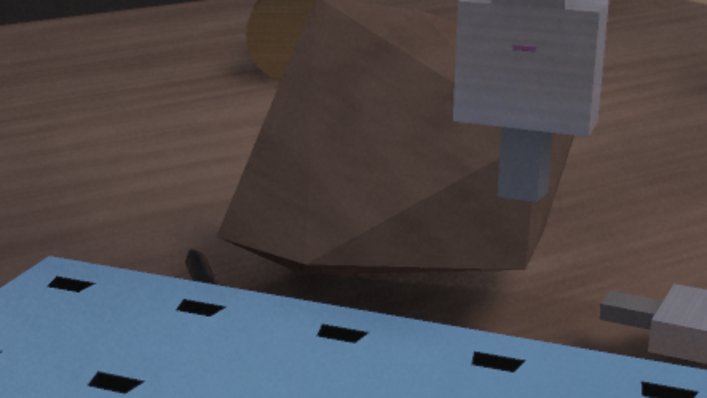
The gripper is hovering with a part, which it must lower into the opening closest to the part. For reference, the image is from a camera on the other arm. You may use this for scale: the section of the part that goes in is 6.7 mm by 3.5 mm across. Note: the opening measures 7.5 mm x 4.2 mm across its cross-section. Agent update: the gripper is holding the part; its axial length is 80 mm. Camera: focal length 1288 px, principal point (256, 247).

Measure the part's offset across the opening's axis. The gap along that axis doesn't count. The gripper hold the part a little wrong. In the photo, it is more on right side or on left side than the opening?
Right side

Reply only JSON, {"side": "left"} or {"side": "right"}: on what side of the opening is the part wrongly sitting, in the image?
{"side": "right"}

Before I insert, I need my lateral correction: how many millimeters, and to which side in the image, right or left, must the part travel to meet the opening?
2 mm, left

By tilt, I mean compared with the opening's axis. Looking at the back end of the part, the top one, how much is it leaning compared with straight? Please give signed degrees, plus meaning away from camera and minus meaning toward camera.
-2°

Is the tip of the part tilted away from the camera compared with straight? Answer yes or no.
yes

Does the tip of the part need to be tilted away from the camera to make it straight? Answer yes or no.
no
